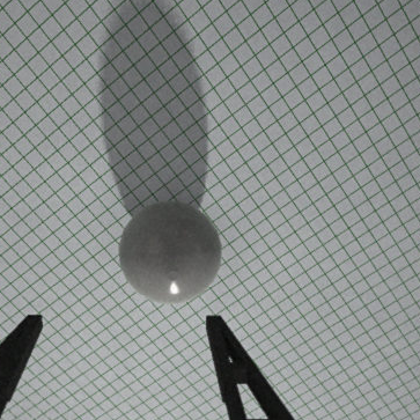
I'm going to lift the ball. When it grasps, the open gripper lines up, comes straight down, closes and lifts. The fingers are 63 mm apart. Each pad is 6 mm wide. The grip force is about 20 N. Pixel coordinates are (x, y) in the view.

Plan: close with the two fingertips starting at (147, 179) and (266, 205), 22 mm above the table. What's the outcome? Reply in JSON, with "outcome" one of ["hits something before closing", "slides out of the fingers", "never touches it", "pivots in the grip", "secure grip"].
{"outcome": "never touches it"}
